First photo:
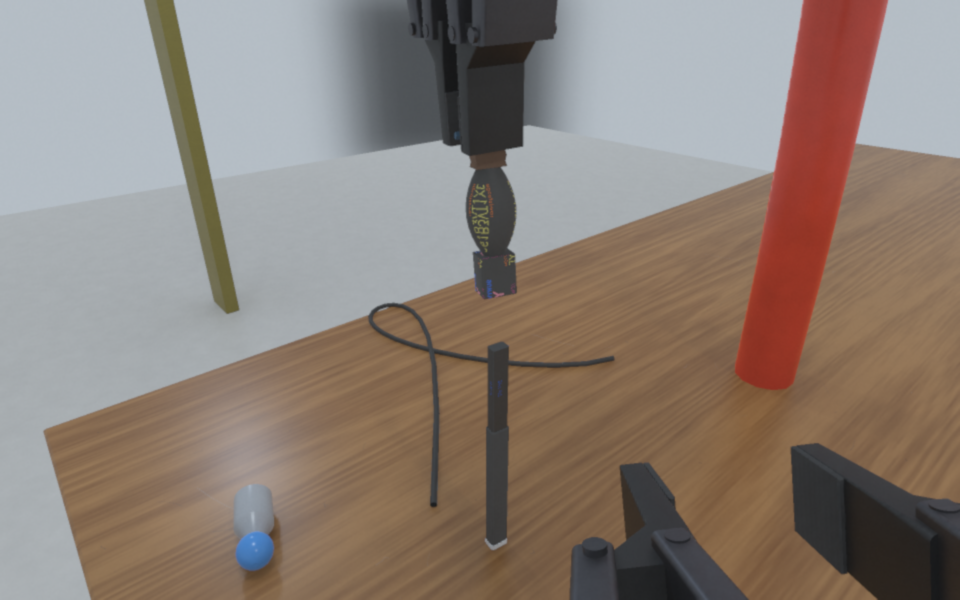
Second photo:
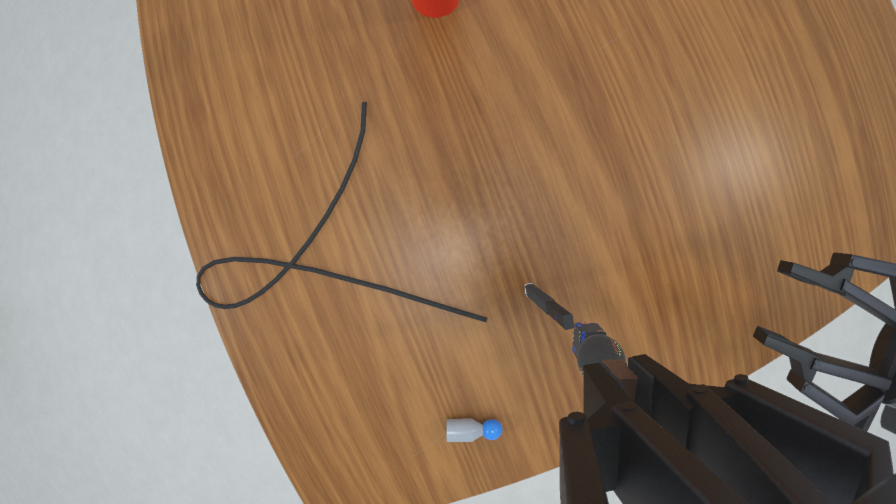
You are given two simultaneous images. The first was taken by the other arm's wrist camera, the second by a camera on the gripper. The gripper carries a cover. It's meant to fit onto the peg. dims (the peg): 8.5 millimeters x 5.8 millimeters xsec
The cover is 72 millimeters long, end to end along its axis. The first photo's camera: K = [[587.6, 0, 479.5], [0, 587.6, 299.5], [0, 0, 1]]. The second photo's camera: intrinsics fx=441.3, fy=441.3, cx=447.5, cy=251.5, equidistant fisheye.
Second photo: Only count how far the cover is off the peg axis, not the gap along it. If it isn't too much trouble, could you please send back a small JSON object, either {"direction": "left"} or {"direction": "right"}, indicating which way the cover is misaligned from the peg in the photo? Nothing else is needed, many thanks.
{"direction": "right"}
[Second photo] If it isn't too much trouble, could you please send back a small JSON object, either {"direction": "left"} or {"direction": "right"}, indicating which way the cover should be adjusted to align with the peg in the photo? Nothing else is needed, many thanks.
{"direction": "left"}
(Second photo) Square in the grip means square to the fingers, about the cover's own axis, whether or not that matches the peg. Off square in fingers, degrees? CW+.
+8°
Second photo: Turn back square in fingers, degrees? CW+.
-8°
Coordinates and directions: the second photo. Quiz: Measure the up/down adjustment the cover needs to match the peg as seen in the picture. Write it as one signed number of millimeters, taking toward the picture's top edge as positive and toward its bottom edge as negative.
+2 mm
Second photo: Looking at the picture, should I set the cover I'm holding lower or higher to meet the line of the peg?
higher
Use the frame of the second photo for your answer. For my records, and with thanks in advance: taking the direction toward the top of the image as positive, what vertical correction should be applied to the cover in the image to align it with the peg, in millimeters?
+2 mm
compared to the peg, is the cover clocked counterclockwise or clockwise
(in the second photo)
clockwise
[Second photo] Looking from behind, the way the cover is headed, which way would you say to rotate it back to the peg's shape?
Counterclockwise.
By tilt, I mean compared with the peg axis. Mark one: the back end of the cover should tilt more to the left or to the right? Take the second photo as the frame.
right
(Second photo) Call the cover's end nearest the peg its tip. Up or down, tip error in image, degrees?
Up 2°
